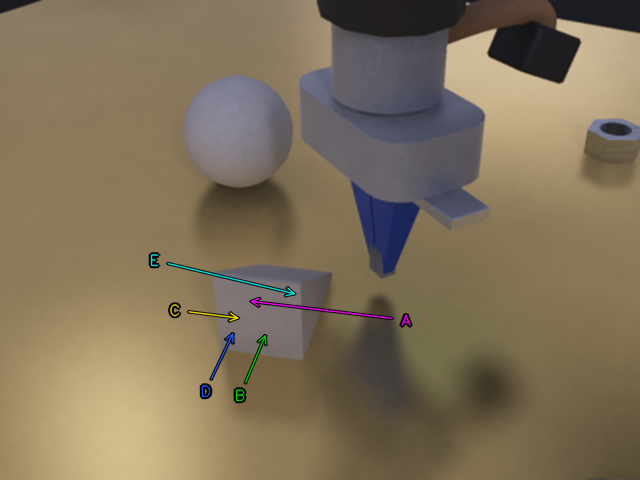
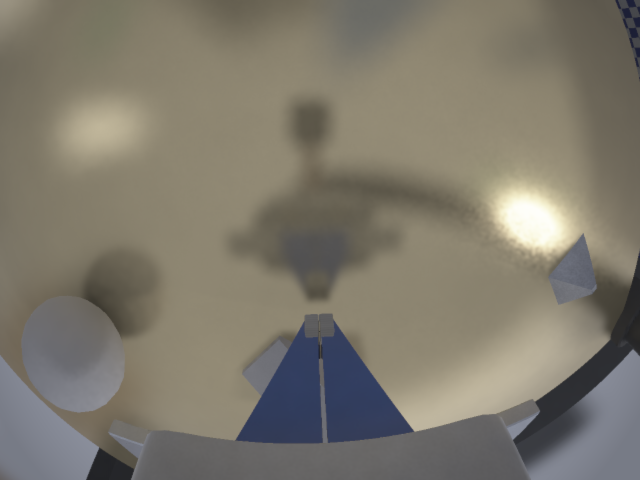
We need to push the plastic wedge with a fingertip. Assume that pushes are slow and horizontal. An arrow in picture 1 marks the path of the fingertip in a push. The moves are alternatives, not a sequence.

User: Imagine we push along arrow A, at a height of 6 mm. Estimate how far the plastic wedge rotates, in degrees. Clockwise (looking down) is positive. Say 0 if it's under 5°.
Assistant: -39

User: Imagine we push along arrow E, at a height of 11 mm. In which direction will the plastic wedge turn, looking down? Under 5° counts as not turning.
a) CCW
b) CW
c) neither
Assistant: b

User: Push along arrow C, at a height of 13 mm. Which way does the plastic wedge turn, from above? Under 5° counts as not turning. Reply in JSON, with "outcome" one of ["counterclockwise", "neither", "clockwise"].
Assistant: {"outcome": "counterclockwise"}
